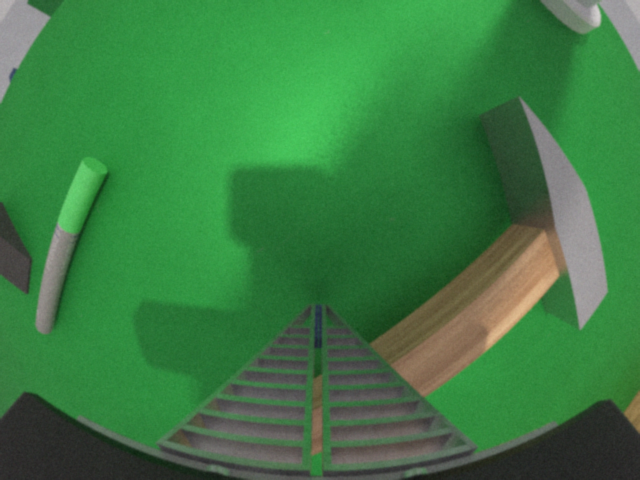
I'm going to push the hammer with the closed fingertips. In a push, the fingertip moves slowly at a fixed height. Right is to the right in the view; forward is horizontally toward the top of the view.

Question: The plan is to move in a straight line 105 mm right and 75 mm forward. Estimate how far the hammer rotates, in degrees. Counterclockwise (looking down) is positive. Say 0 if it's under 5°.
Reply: -28

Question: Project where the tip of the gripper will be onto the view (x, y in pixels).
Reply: (527, 151)

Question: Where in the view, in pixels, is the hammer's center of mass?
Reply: (552, 246)
